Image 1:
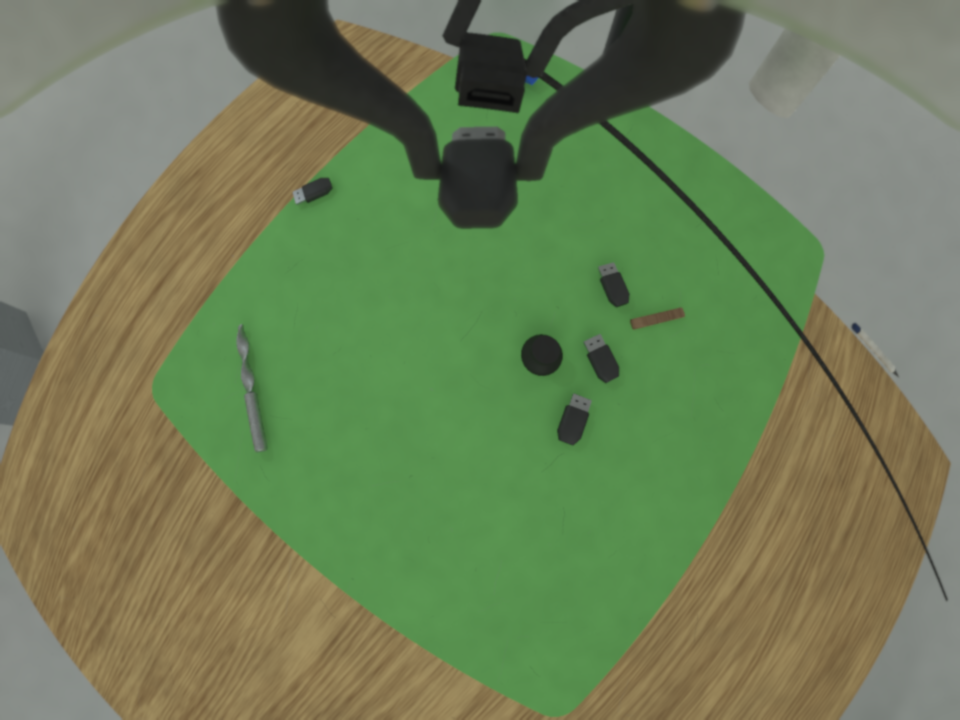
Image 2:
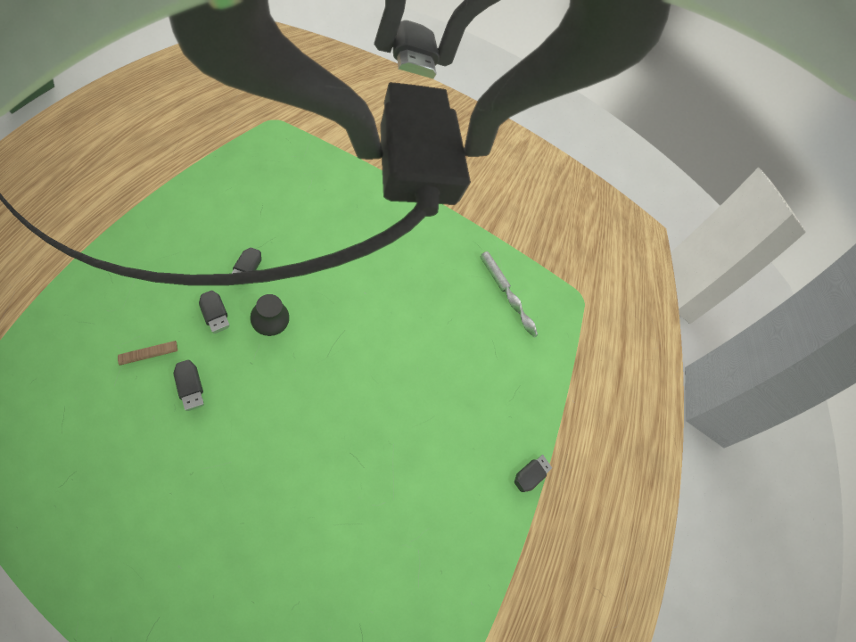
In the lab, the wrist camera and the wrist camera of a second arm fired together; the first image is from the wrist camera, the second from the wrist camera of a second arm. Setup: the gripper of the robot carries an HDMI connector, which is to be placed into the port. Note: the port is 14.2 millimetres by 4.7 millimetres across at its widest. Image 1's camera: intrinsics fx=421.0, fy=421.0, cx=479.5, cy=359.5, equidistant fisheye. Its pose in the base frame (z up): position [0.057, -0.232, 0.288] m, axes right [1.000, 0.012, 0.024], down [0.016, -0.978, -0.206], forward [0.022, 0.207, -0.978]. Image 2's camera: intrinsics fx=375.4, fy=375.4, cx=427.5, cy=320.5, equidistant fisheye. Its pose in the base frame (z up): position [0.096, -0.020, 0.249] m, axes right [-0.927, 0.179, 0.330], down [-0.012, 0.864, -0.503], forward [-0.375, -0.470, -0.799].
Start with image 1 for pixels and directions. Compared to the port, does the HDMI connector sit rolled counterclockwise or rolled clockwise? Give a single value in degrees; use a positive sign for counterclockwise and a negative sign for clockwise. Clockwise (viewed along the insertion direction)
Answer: 10

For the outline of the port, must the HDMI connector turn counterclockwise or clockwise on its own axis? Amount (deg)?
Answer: 10° clockwise

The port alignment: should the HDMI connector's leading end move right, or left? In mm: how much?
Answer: 3.5 mm right

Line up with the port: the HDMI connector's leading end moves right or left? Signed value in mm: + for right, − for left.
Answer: 3.5

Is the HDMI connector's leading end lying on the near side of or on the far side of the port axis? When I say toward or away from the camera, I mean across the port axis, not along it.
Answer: far side

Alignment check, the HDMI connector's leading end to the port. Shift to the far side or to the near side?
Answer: near side

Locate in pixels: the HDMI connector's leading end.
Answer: [478, 132]

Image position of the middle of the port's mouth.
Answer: [491, 96]

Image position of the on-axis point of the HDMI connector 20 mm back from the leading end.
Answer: [478, 179]

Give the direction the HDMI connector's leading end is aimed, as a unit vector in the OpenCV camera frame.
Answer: [0.01, -0.90, 0.43]

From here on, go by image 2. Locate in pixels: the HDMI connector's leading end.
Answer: [418, 70]

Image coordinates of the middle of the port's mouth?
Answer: [415, 96]

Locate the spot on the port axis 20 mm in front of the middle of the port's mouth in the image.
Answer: [410, 62]

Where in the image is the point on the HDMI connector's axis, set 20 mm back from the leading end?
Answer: [414, 42]

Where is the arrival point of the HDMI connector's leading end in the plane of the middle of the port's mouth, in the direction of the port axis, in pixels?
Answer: [423, 101]

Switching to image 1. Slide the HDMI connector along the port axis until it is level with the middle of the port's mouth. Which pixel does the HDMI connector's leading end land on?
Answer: [479, 100]
